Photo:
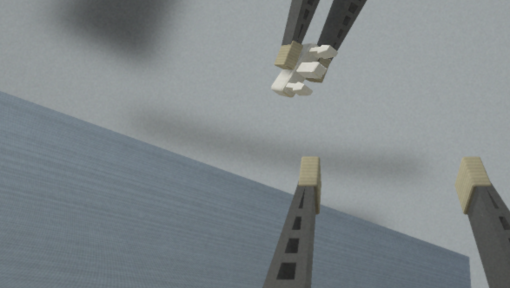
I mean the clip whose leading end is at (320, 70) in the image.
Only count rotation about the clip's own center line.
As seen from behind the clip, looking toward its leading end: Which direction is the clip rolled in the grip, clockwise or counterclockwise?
counterclockwise
